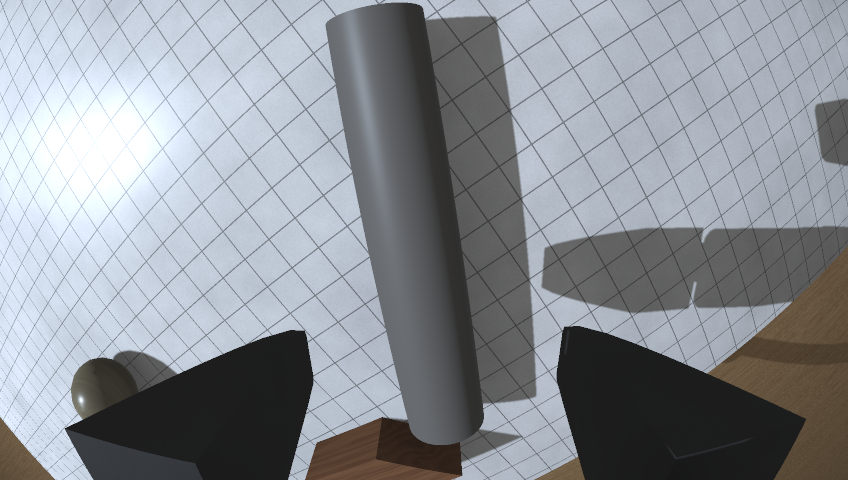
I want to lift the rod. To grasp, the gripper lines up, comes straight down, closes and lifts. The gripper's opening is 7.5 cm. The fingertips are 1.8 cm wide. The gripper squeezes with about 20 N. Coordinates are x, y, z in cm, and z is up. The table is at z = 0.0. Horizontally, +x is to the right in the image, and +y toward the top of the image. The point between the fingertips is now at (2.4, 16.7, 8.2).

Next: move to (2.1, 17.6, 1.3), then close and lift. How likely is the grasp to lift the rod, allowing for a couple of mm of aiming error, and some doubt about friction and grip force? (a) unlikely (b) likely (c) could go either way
b

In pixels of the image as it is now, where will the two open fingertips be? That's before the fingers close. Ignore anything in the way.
(341, 253) and (512, 251)

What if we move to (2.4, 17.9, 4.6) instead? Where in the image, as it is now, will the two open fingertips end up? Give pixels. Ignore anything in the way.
(330, 275) and (535, 272)

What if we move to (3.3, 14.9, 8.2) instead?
(344, 403) and (577, 397)

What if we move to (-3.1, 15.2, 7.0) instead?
(186, 360) and (381, 372)

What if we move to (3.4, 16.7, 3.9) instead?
(362, 297) and (554, 293)
